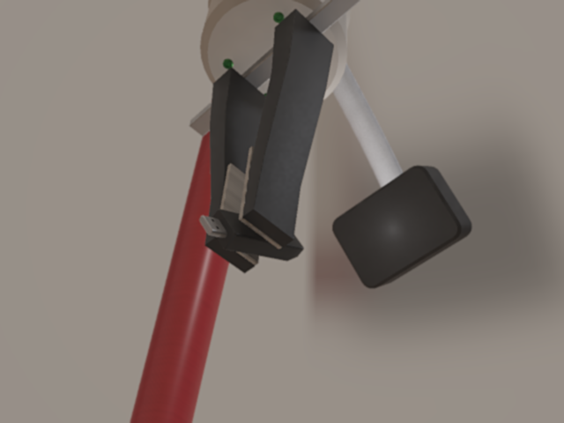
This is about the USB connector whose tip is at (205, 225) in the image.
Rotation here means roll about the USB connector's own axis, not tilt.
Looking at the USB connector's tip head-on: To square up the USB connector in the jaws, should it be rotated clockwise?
Yes

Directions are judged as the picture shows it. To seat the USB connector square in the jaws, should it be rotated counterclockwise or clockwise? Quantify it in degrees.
Clockwise, 17°
